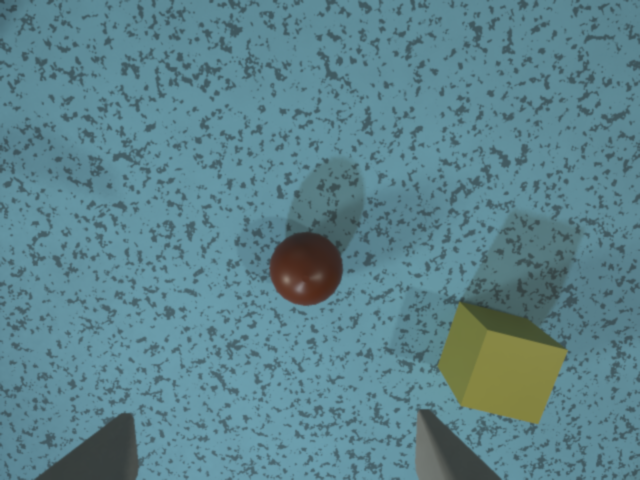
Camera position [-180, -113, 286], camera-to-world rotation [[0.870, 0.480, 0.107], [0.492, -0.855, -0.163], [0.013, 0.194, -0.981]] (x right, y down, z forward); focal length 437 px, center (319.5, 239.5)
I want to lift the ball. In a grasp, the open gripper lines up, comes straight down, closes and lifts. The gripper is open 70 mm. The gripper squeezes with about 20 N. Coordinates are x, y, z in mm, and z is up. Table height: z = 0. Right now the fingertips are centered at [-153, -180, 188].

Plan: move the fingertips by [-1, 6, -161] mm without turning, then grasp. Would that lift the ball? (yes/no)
yes

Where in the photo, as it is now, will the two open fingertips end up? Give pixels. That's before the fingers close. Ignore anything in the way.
[245, 262] and [360, 261]

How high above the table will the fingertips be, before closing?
28 mm

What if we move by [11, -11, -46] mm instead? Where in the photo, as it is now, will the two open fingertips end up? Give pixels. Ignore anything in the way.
[203, 398] and [398, 395]

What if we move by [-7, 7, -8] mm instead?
[136, 391] and [402, 387]
